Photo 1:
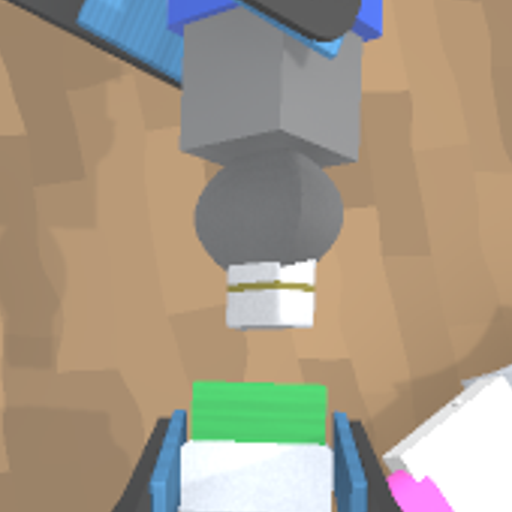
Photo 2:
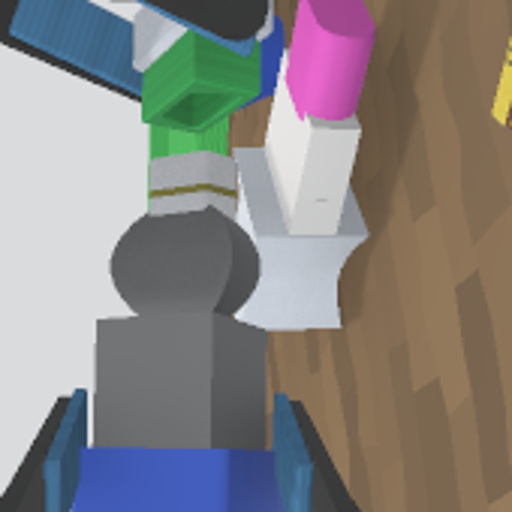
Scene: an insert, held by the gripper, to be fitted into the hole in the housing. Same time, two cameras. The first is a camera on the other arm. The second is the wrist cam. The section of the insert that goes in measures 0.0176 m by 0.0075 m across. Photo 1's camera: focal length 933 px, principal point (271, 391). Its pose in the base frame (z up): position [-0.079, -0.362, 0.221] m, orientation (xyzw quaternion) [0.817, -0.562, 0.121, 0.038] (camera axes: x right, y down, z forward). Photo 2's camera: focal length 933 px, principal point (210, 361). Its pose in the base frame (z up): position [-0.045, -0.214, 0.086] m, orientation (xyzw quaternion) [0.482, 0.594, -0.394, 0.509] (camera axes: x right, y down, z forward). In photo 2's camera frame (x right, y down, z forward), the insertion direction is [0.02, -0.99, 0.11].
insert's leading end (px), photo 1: (263, 327)
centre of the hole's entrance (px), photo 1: (262, 383)
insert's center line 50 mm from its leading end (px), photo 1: (273, 52)
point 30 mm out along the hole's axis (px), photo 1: (267, 219)
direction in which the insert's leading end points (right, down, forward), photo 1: [-0.04, 1.00, -0.03]
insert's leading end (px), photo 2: (187, 160)
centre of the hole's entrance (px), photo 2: (198, 110)
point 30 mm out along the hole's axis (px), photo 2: (194, 266)
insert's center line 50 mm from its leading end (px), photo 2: (182, 428)
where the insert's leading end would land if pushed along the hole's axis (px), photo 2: (188, 108)
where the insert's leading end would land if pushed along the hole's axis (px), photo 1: (261, 383)
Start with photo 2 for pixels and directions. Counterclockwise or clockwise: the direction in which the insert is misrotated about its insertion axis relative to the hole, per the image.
clockwise
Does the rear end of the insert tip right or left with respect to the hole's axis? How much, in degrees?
right, 0.2°
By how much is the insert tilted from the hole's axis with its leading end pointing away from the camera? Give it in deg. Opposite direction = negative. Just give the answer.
-0.2
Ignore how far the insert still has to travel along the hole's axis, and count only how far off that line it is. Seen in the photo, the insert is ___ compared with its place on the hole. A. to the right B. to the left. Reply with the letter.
B
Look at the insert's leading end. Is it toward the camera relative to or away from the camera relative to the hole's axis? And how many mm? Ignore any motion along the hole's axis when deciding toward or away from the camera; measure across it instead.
toward, 0.8 mm
